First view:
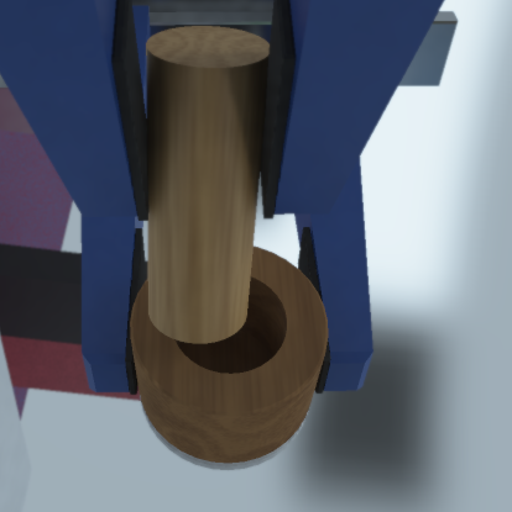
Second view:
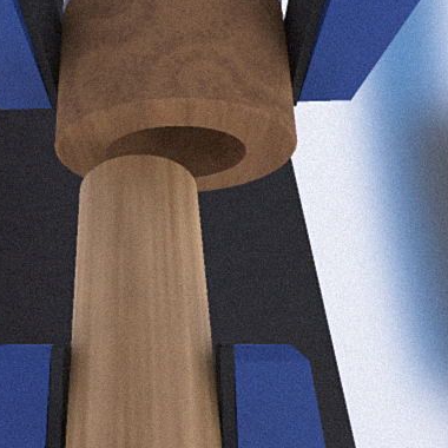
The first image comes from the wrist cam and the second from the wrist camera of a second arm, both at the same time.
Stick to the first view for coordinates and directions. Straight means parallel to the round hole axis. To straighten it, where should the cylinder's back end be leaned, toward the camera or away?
It should be leaned toward the camera.

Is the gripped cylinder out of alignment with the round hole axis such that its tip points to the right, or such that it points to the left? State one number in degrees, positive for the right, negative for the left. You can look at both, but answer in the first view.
-1

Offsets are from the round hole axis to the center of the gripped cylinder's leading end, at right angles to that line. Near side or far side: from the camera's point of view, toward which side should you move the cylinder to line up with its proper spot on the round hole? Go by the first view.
Far side

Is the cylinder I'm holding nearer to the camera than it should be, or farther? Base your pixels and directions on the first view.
It's nearer than it should be.

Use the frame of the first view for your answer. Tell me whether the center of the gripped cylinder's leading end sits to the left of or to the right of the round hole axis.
left

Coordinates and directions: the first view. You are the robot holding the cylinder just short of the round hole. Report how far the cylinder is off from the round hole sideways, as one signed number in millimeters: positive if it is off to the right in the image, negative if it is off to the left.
-5 mm
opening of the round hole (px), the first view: x=229, y=320
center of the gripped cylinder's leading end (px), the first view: x=197, y=309
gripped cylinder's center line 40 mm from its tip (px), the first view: x=208, y=47
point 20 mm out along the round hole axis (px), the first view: x=233, y=242
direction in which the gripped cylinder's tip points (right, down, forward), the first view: [-0.03, 0.84, 0.54]
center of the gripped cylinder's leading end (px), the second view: x=138, y=192
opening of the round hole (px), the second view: x=175, y=154
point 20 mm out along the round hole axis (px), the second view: x=180, y=318
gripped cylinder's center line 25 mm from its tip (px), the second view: x=142, y=394
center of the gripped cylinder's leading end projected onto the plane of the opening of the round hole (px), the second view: x=138, y=158
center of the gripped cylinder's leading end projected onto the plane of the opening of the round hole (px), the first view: x=197, y=325
